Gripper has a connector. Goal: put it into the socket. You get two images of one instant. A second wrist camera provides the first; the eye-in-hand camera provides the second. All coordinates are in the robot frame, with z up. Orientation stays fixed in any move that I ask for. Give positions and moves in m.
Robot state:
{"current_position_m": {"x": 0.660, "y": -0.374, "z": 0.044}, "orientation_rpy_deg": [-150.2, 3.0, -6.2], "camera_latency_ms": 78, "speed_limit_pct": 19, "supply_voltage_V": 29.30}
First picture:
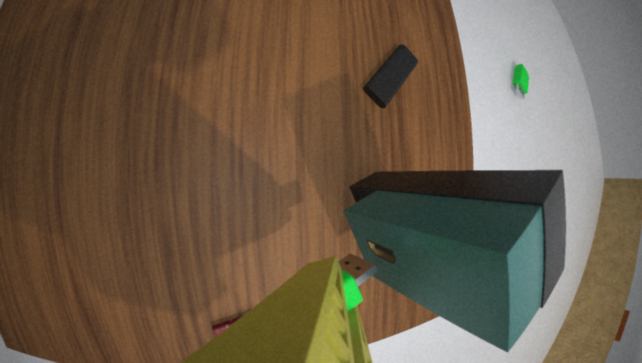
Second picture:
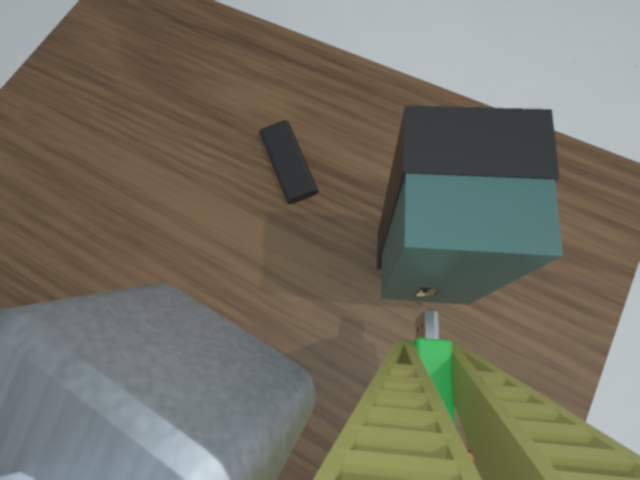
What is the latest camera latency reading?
78 ms
